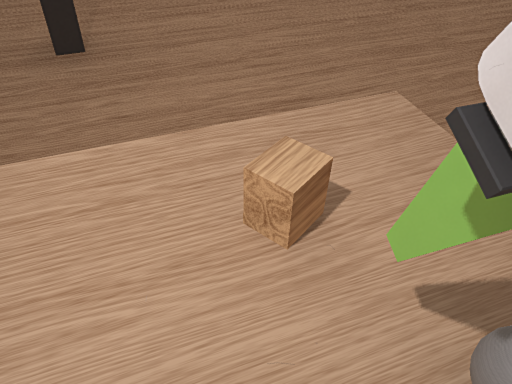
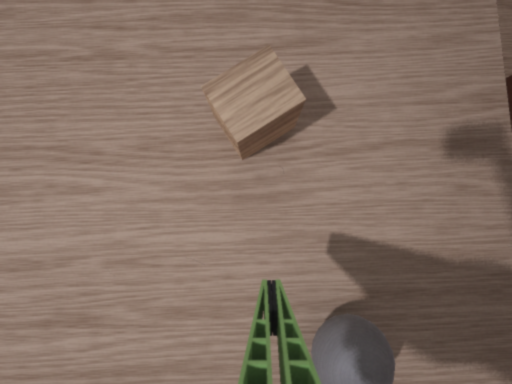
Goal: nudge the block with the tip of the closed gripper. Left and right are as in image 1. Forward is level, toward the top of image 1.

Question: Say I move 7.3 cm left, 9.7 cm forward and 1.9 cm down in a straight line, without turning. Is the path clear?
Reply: Yes.
